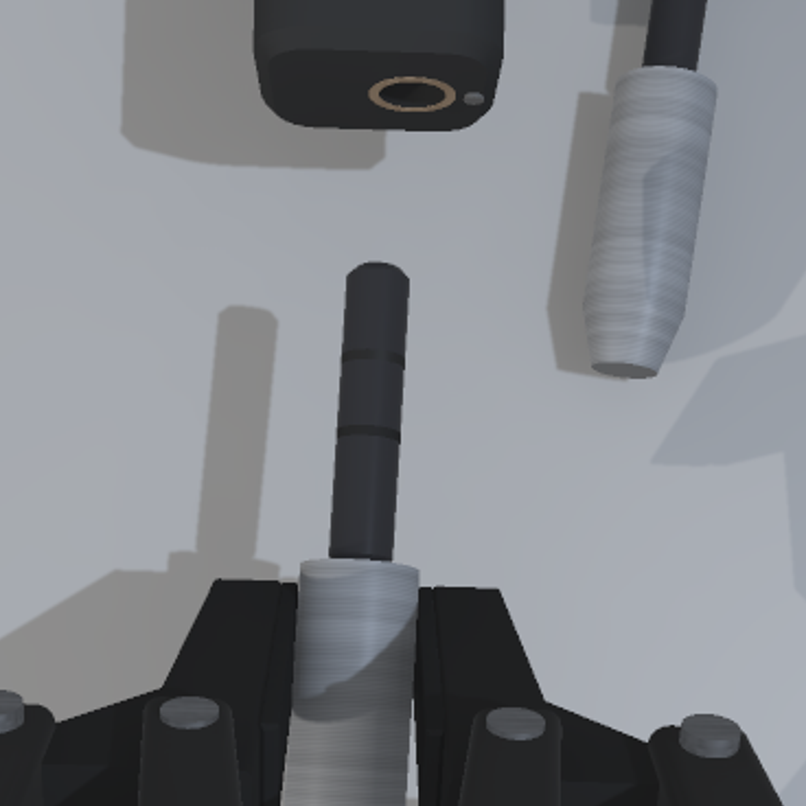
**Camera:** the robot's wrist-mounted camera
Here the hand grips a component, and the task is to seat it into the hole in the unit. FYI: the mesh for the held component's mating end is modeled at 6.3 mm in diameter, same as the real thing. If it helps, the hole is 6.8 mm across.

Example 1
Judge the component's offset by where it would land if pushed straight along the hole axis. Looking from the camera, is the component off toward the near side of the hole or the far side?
Near side
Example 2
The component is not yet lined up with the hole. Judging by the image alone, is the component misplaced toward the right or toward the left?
Toward the left
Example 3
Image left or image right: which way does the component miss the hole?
Image left
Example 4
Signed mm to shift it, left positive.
-3 mm
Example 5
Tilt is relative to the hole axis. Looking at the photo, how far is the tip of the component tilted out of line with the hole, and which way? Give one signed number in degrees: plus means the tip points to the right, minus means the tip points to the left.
2°
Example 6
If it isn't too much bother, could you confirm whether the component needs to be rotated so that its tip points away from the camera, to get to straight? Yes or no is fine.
No
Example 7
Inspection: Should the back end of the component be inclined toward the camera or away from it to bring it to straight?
The back end should be inclined 4° away from the camera.
